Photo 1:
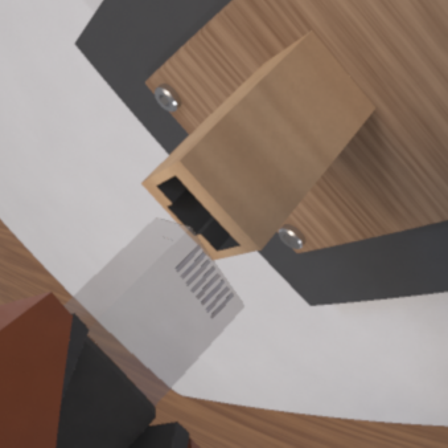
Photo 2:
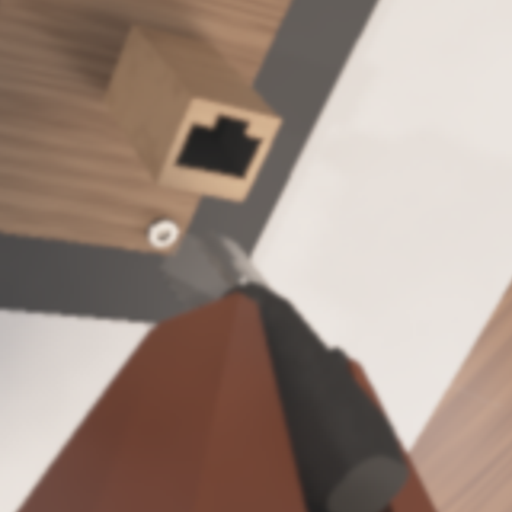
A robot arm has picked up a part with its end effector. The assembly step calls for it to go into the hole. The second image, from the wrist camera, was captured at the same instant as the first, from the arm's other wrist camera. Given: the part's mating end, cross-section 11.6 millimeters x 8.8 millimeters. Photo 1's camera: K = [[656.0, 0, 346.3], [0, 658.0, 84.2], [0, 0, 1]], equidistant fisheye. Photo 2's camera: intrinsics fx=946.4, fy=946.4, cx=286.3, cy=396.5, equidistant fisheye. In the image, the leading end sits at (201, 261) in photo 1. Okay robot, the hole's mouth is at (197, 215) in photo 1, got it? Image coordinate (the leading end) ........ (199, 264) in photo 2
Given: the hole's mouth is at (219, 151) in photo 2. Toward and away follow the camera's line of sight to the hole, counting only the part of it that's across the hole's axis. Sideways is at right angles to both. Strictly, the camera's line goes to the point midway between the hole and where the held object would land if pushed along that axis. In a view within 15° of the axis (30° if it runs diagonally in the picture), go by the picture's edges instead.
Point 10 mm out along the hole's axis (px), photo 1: (147, 269)
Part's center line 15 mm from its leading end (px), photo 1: (103, 361)
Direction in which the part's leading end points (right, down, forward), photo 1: [0.56, -0.56, 0.61]
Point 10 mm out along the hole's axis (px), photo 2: (245, 186)
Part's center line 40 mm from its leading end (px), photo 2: (337, 447)
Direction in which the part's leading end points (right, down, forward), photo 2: [-0.46, -0.62, 0.63]
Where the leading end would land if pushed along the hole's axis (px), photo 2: (178, 230)
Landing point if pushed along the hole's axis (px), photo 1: (252, 202)

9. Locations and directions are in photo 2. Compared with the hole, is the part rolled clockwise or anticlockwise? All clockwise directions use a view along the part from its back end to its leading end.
Clockwise

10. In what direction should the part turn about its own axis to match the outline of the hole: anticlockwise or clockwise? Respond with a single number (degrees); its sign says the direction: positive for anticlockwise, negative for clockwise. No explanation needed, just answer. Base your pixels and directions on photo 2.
20

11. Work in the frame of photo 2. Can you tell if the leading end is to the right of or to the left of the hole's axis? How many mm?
Left, 11.5 mm

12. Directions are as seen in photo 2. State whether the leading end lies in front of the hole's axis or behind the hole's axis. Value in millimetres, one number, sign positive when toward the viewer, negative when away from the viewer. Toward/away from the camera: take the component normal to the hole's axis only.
-7.9

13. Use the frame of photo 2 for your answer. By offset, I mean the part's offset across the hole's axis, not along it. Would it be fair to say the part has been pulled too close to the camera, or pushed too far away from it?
pushed
